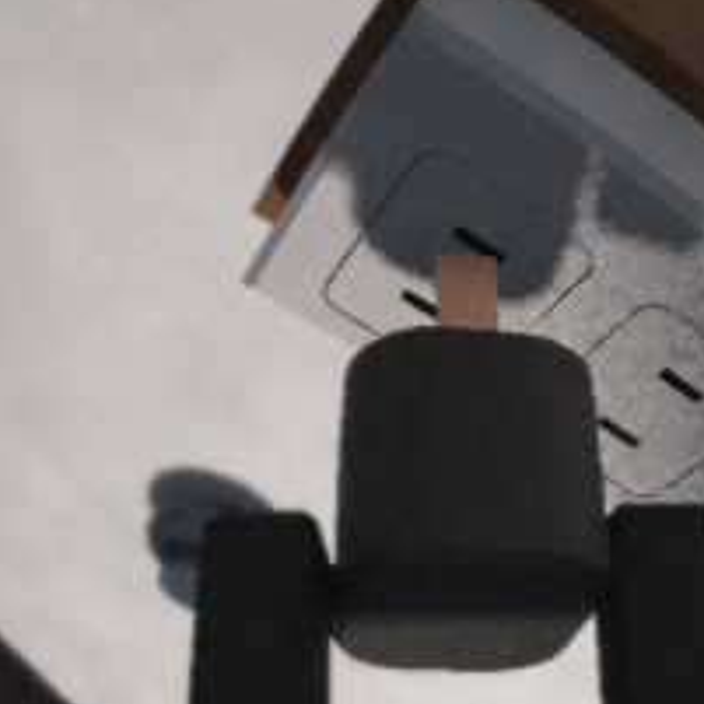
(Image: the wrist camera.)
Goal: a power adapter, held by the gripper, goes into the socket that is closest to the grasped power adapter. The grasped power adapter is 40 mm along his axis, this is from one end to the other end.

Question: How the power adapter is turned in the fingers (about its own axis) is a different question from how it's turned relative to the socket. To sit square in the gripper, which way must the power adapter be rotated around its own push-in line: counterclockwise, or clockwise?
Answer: It must be rotated counterclockwise, by 9 degrees.

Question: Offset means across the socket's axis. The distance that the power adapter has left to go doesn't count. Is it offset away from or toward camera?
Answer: Toward

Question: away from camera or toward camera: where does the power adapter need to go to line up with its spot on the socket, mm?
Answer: away from camera, 4.4 mm

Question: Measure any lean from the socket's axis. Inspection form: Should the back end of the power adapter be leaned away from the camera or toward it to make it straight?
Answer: The back end should be leaned 7° toward the camera.

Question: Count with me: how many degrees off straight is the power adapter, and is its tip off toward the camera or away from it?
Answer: 7 degrees, toward the camera.

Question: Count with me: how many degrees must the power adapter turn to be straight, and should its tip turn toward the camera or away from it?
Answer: 7 degrees, away from the camera.

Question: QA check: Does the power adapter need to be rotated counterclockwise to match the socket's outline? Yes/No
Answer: No

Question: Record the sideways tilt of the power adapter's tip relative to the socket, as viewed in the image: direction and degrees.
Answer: Left, 17°

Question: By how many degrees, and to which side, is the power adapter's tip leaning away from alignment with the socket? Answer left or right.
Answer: 17 degrees, left

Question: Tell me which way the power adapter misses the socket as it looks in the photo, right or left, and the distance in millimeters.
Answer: Right, 1.3 millimeters
